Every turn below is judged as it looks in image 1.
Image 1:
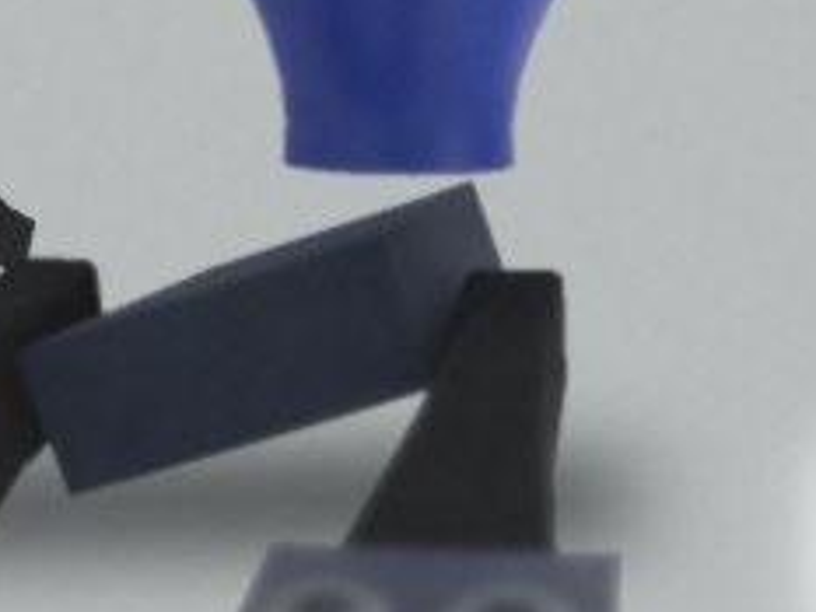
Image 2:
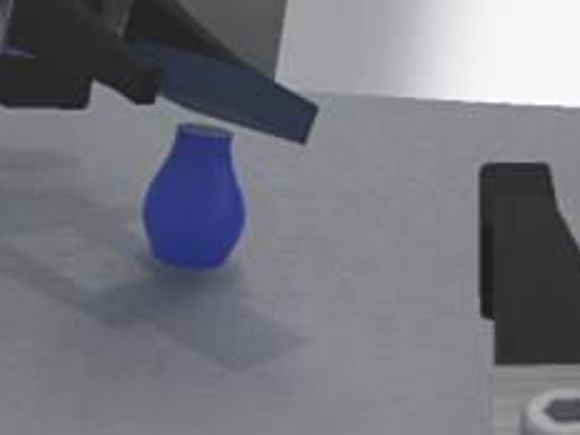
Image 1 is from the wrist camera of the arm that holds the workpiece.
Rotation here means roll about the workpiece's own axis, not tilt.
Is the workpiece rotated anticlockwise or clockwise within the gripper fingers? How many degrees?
19° anticlockwise
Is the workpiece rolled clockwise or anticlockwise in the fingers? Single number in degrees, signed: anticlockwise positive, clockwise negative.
19
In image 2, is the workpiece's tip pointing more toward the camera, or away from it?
Toward
